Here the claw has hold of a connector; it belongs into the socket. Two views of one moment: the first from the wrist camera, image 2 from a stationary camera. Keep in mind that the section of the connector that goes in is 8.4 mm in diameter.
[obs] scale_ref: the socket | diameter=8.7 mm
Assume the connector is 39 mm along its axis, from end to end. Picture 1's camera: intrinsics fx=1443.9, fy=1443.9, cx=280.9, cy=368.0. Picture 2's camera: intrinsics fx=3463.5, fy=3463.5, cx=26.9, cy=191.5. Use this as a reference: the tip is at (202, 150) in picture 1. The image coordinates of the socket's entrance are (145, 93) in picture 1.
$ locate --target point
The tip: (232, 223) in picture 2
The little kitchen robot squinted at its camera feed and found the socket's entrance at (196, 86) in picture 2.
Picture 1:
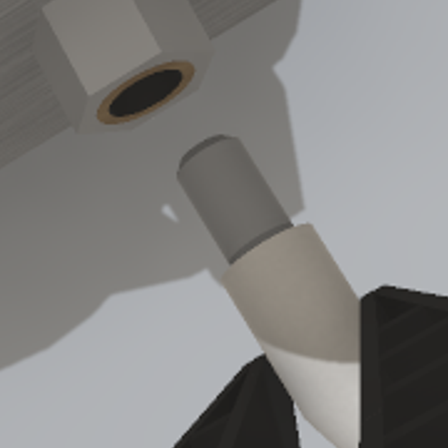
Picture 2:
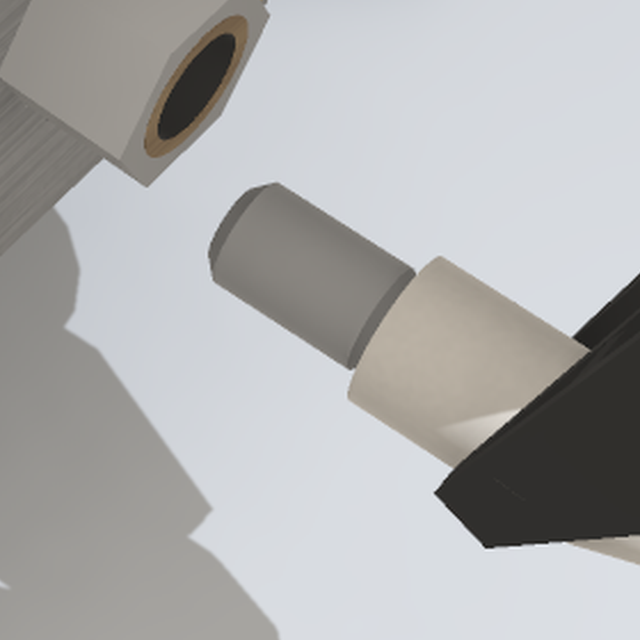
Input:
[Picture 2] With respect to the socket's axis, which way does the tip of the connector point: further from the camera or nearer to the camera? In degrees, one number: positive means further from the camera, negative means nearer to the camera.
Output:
-2
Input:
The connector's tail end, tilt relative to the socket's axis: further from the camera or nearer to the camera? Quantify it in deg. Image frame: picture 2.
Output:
Further, 2°
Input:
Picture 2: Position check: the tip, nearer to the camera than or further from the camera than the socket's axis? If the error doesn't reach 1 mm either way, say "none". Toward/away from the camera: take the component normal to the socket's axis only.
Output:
Further
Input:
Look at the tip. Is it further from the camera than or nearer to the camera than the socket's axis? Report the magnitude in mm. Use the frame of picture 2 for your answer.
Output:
Further, 11 mm
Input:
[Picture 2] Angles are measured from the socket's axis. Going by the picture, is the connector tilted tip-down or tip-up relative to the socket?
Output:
tip-down
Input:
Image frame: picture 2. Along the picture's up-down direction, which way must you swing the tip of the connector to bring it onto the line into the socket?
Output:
Upward
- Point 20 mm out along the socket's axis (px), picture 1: (235, 257)
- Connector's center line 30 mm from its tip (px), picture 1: (341, 375)
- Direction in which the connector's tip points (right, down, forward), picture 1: [-0.52, -0.84, 0.14]
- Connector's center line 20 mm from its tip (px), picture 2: (468, 375)
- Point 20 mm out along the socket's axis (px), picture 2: (434, 247)
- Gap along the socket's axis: 4 mm
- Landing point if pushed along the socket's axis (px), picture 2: (183, 189)
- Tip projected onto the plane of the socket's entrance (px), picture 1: (184, 117)
